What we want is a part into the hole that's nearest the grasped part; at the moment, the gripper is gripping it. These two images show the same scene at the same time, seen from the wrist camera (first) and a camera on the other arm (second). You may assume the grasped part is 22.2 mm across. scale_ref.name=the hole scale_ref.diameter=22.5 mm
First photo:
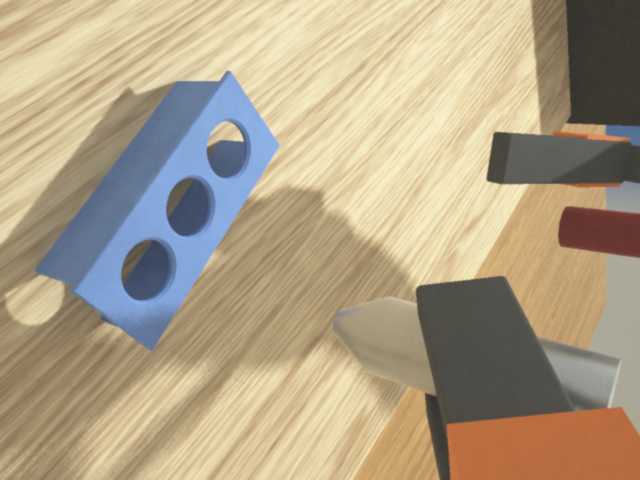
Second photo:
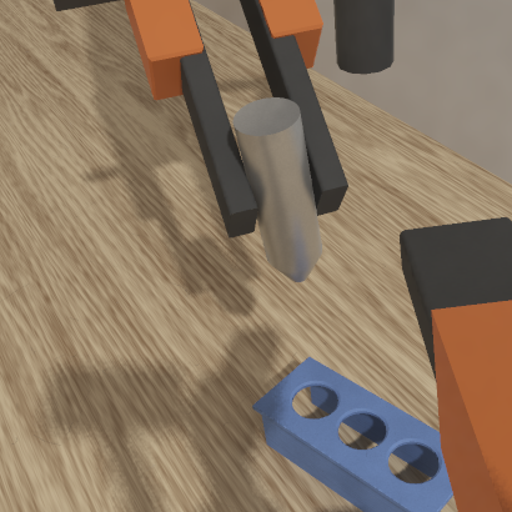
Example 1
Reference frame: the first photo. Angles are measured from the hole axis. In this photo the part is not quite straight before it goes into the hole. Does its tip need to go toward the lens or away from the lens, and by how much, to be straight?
Away from the lens, 6°

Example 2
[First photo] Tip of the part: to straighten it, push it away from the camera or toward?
Away

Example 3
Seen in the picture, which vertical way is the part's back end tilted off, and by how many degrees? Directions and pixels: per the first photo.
Down, 2°

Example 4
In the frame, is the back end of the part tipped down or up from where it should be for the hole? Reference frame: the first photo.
down

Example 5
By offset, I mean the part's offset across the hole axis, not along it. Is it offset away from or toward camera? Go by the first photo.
Away

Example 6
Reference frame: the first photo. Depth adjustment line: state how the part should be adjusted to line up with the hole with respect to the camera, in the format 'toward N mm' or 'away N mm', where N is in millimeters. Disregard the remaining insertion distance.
toward 4 mm

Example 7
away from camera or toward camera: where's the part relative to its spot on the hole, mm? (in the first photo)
away from camera, 4 mm
